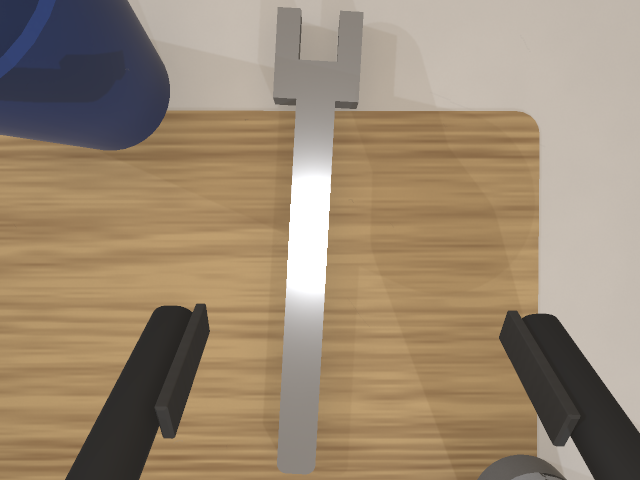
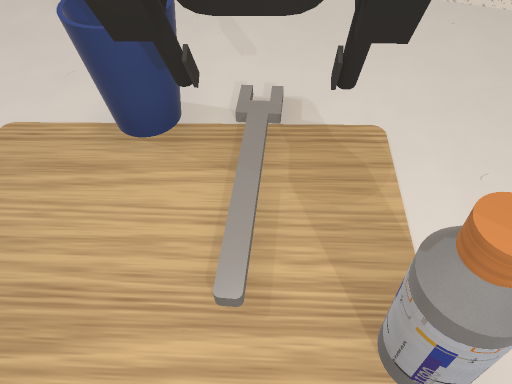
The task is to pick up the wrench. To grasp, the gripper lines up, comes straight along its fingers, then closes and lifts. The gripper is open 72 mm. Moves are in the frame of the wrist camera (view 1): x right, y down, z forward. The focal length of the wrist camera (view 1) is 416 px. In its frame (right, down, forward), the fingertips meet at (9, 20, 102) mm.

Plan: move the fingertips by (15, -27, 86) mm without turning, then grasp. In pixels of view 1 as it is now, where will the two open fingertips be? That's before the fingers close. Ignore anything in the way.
(292, 221) and (452, 225)

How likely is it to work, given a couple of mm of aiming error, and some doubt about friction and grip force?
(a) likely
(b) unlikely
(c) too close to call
c

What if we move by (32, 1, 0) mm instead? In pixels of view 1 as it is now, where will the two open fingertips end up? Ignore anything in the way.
(339, 322) and (632, 328)

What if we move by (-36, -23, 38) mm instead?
(131, 228) and (346, 233)

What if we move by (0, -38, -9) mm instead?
(195, 152) and (519, 160)
